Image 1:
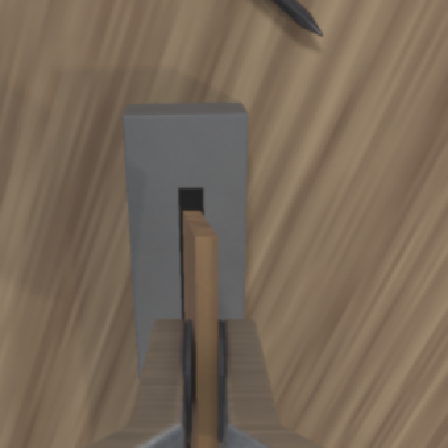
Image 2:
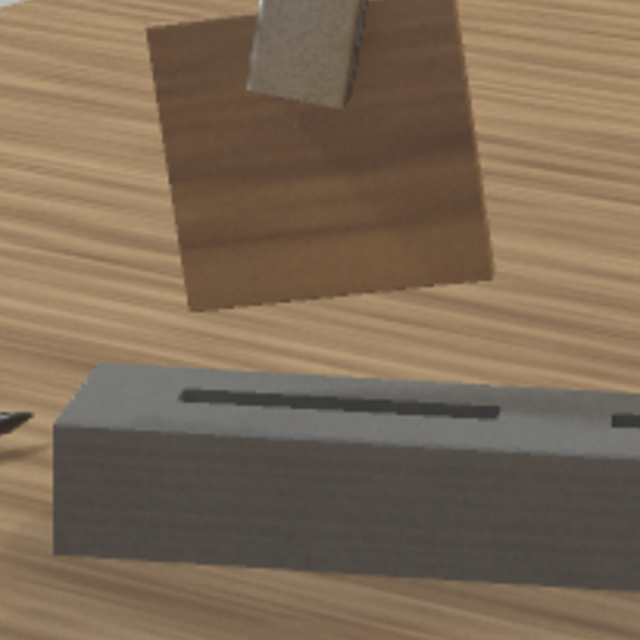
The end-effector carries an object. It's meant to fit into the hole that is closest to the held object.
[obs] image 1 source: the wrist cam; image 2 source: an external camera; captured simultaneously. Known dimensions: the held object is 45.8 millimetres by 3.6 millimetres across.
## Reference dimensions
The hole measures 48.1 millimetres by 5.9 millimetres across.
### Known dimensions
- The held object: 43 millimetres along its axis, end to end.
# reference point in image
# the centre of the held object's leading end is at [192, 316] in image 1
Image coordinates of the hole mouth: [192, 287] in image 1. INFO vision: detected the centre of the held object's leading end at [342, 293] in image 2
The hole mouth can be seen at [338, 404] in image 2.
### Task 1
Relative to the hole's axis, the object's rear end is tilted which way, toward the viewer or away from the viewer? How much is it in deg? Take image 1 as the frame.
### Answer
10° toward
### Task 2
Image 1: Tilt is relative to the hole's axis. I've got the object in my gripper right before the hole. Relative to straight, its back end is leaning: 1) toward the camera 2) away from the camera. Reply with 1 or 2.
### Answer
1
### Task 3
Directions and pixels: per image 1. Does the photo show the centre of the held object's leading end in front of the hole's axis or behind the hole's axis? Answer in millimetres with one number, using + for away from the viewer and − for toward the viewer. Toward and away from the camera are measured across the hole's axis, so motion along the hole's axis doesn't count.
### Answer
0.3
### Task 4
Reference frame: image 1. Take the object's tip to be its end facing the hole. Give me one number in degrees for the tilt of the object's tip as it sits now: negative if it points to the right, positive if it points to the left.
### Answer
+3°
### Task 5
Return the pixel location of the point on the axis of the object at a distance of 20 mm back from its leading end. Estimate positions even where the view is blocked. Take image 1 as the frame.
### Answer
[198, 340]
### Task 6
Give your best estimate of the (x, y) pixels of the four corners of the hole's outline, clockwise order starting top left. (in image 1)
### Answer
[177, 188], [203, 187], [205, 373], [182, 373]
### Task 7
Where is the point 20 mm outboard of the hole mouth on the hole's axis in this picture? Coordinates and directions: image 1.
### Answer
[193, 320]
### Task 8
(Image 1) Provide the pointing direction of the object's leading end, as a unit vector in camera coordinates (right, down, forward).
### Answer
[-0.07, -0.32, 0.95]
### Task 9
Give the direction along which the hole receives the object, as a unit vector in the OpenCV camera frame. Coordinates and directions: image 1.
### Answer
[-0.02, -0.47, 0.88]
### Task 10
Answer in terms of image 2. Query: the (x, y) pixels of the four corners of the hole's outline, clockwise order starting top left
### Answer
[183, 388], [501, 406], [497, 420], [175, 401]
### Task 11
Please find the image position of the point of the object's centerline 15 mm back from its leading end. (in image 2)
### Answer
[327, 195]
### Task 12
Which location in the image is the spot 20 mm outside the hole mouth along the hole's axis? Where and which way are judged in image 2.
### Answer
[340, 274]
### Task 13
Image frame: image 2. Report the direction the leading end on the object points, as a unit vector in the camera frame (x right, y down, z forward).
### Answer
[0.14, 0.98, 0.10]
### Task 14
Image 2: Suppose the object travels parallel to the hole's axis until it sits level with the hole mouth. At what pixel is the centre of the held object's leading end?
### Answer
[340, 404]
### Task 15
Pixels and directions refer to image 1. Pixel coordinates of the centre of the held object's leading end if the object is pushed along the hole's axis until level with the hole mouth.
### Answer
[192, 288]
